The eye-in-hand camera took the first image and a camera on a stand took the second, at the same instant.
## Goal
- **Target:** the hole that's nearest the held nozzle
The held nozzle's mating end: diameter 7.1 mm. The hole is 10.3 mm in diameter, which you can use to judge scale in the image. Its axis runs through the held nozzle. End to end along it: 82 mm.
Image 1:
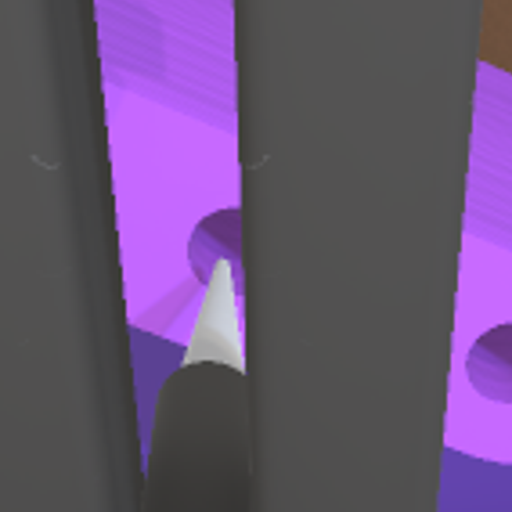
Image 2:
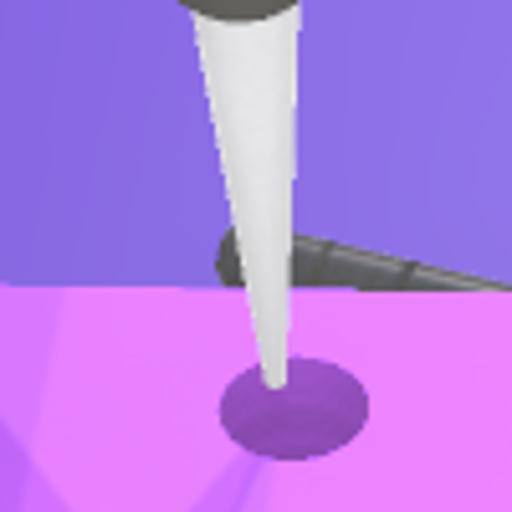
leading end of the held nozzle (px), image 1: [222, 264]
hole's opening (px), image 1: [234, 252]
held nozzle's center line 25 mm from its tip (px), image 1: [213, 369]
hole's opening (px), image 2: [294, 408]
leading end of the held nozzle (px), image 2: [275, 381]
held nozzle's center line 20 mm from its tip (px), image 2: [256, 143]
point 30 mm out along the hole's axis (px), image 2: [276, 67]
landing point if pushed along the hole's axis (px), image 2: [277, 412]
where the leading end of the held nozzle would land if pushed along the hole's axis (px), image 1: [223, 252]
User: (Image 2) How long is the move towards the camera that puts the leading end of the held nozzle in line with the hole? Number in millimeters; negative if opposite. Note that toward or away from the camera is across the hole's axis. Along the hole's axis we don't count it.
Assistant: -0.3
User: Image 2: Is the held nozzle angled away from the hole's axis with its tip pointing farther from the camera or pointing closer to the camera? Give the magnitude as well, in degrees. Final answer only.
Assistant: 4° closer
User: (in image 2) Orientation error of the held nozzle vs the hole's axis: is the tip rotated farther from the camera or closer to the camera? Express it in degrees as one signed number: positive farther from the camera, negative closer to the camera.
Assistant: -4
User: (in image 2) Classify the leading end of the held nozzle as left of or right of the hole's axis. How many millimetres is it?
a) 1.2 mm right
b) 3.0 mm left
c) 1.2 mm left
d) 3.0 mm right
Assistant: c
